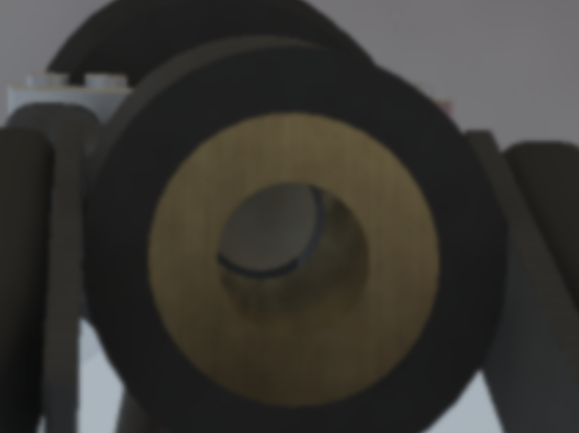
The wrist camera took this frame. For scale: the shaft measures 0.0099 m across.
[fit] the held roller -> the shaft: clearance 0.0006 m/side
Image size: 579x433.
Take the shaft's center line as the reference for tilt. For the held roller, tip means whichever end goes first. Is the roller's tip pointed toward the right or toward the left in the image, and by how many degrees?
Toward the left, 3°

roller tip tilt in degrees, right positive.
-3

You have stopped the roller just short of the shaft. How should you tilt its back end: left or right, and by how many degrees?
Left, 3°

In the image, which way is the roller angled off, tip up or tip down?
Tip up

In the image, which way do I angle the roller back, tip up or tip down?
Tip down

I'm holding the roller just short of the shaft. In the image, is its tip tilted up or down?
Up
